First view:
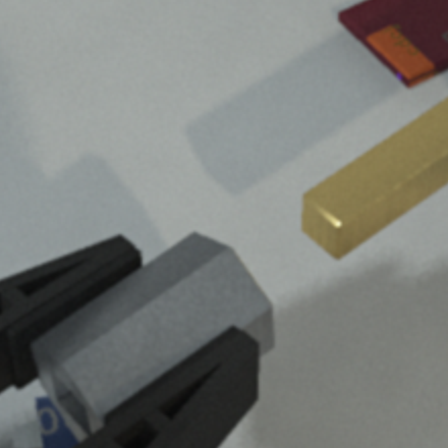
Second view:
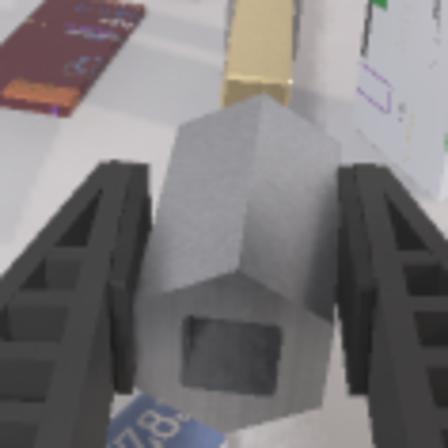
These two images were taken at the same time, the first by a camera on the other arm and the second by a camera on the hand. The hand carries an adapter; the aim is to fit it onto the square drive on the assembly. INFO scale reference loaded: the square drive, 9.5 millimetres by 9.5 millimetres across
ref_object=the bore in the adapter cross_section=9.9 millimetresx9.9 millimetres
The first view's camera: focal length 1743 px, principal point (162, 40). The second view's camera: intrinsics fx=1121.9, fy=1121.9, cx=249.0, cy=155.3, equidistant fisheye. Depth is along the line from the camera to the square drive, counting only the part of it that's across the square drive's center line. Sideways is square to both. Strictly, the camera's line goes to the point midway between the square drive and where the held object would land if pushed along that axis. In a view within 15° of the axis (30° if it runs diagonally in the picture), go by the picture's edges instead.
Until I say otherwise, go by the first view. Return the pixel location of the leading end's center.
(235, 287)

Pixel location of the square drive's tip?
(318, 228)

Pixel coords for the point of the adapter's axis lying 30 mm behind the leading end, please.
(87, 393)

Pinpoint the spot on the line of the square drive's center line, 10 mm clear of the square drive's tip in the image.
(274, 258)

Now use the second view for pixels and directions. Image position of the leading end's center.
(256, 171)

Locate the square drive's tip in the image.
(254, 109)

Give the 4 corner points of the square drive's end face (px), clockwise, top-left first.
(226, 79), (286, 84), (281, 138), (221, 133)

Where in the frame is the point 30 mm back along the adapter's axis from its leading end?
(232, 336)

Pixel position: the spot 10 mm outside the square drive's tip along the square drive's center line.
(250, 143)

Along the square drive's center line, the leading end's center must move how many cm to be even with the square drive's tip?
1.9 cm

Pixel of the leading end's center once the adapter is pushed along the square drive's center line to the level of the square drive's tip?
(262, 102)

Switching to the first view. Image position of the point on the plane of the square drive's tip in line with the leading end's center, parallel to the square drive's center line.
(323, 227)

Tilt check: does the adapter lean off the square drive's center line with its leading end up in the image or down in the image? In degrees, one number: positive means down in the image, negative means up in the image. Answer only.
-1

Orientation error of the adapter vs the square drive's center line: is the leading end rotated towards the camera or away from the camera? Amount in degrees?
Towards, 5°

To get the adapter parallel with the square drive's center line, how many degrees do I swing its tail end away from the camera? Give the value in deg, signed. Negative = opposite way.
-5

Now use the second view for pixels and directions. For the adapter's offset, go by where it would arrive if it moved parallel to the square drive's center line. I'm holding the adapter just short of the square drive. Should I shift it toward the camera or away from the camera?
I should shift it away from the camera.

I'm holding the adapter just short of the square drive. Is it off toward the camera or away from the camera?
It's off toward the camera.
